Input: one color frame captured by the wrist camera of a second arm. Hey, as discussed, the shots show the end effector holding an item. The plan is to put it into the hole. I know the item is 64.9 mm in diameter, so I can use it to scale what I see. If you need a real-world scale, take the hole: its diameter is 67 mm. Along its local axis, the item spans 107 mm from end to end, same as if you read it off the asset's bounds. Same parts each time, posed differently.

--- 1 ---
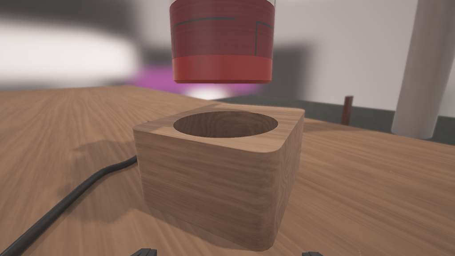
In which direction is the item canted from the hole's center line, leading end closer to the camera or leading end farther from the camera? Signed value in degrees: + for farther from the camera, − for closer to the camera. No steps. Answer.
-3
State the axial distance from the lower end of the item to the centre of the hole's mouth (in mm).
23.4 mm

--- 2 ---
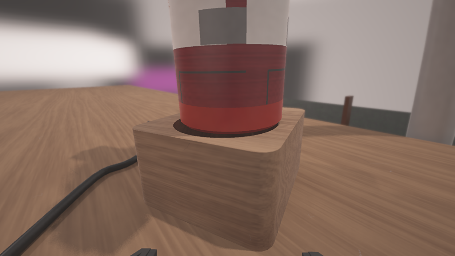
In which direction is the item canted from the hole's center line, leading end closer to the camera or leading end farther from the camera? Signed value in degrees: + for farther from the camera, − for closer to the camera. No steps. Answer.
2
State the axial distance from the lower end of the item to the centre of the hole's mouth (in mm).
1.6 mm

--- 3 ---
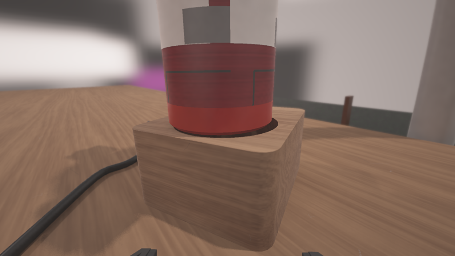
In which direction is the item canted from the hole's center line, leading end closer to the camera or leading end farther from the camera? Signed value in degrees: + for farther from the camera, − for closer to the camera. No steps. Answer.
0
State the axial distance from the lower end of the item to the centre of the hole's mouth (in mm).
0.9 mm

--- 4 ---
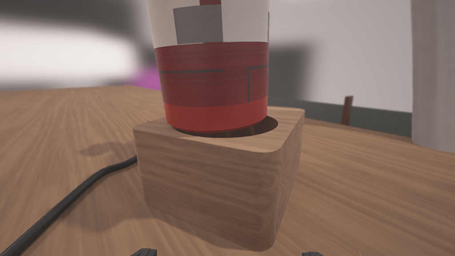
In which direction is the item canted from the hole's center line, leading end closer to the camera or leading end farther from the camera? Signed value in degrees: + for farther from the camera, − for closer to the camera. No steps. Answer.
4
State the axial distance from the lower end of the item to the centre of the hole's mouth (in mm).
3.3 mm

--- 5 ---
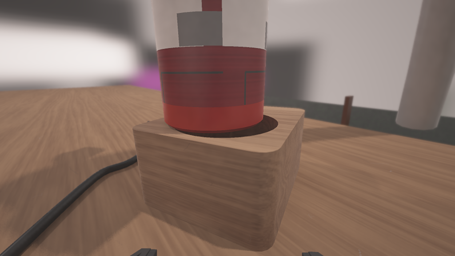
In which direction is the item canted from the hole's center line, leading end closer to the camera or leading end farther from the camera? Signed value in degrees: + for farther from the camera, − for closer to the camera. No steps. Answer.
1
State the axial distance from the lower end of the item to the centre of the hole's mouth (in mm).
0.6 mm

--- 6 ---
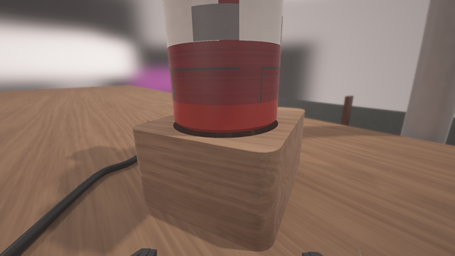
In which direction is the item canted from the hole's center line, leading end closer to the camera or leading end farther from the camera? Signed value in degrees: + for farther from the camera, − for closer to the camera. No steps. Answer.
0
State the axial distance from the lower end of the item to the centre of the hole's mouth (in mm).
1.8 mm

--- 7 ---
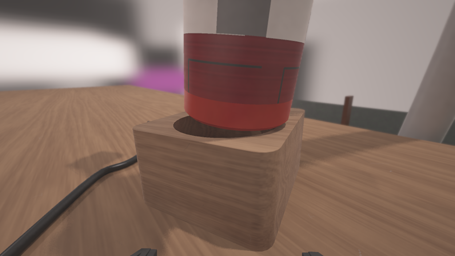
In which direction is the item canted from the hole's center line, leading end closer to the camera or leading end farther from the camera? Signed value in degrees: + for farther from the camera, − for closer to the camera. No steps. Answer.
6
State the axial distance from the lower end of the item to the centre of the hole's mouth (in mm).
6.4 mm

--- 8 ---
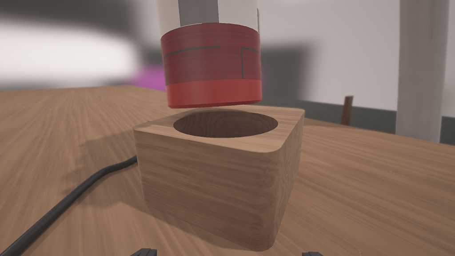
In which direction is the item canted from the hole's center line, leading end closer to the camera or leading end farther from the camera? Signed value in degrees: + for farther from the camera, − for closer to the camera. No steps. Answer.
-8
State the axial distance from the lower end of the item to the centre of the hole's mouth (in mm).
8.6 mm
